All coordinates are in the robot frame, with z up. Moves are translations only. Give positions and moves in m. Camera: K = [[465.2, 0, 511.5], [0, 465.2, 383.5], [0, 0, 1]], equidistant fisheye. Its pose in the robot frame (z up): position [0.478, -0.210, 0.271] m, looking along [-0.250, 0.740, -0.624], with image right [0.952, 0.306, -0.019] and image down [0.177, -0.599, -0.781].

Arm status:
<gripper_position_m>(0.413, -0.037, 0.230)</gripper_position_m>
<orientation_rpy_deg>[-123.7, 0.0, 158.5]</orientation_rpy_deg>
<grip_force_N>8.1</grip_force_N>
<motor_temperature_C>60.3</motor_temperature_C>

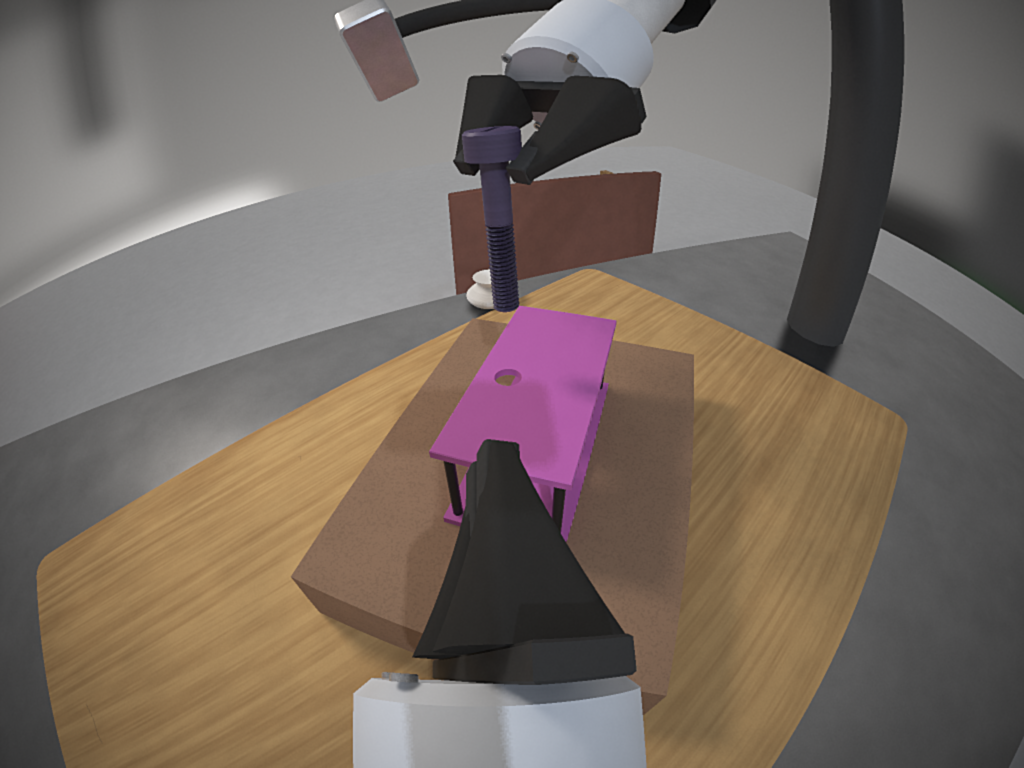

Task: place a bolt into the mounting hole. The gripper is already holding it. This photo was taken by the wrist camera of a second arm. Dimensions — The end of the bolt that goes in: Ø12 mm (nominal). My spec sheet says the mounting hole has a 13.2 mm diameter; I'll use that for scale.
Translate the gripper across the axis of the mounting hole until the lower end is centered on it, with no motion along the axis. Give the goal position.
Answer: (0.415, -0.044, 0.230)
